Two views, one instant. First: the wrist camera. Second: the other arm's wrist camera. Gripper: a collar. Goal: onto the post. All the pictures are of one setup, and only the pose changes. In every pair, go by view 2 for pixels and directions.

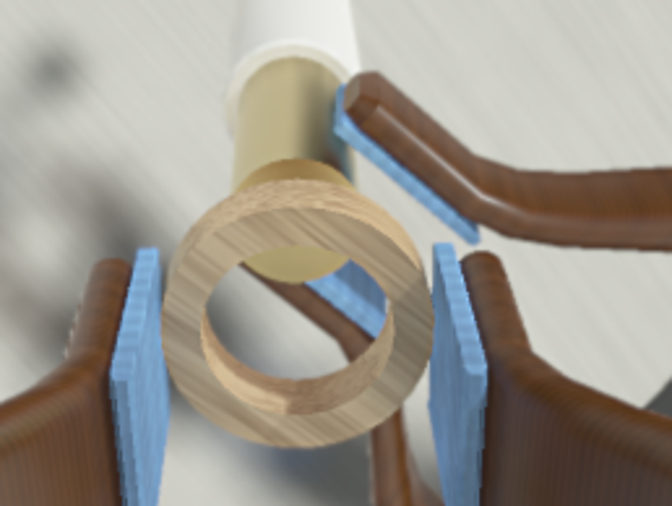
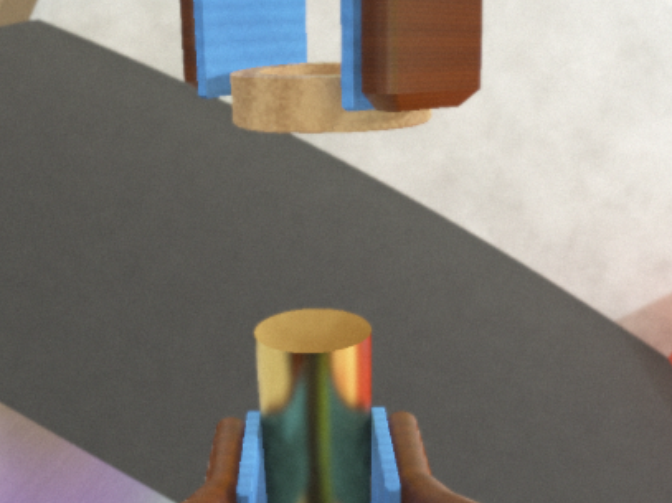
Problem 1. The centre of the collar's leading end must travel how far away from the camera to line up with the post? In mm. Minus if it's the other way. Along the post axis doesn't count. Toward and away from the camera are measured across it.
-3
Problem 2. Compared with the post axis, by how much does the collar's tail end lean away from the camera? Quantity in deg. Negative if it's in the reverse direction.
0.0
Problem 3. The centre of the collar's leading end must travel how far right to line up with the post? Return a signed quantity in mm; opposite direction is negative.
-3
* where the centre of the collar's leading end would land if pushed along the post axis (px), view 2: (337, 320)

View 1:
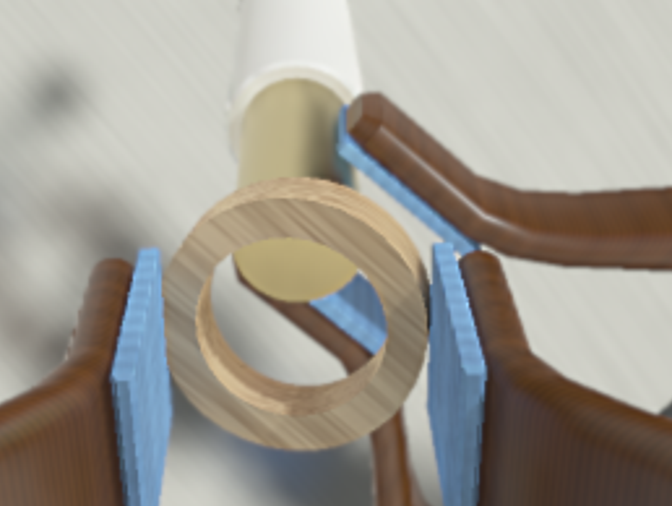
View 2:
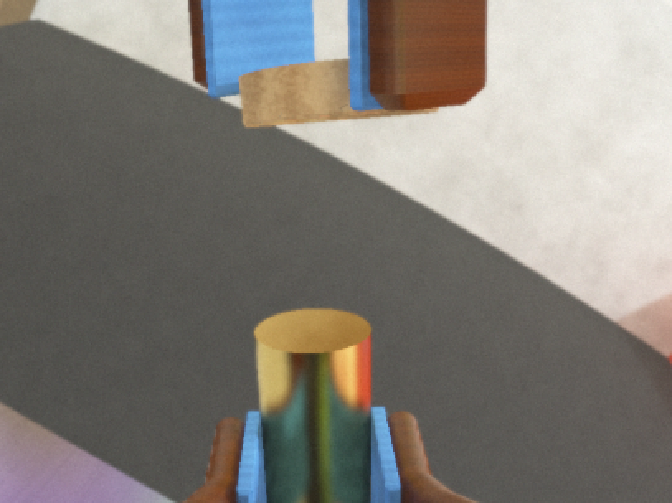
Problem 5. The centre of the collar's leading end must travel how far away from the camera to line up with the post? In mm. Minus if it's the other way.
-4
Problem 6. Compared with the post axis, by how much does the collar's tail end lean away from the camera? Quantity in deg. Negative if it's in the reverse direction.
+9.8
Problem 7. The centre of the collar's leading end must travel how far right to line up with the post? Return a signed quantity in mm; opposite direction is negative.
-4
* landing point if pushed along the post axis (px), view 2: (346, 317)
